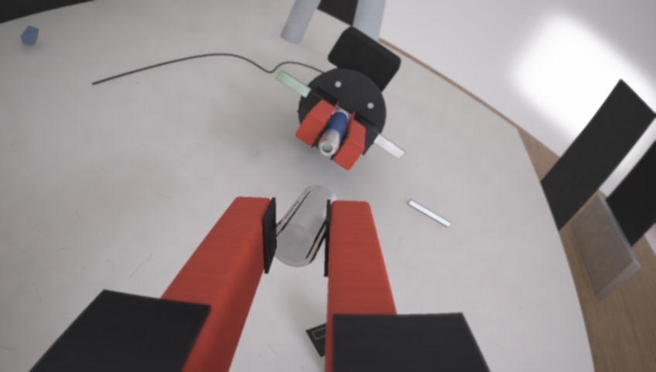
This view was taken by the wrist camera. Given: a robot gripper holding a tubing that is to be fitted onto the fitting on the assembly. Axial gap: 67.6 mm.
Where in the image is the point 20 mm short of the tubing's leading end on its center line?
(303, 227)
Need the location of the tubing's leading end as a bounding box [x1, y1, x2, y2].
[298, 184, 338, 222]
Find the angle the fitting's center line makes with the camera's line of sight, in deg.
16
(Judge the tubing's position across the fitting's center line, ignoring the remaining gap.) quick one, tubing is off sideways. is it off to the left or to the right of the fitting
to the right
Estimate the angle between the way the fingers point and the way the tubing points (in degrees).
12
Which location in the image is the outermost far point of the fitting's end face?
(324, 155)
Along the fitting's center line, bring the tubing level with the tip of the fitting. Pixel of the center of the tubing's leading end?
(334, 154)
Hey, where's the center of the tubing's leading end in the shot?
(318, 203)
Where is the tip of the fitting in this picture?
(327, 148)
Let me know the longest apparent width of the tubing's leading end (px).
41
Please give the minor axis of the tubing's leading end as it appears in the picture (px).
36
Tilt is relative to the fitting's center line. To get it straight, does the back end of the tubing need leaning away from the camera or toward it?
Toward the camera
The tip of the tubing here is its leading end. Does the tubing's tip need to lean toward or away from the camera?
It needs to lean away from the camera.
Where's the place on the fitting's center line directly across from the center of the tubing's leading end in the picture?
(307, 194)
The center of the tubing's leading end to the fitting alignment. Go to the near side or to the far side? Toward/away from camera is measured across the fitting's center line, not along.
near side
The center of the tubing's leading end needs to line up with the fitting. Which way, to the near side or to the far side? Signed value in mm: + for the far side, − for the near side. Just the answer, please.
-2
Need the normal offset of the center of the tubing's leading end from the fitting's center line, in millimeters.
5
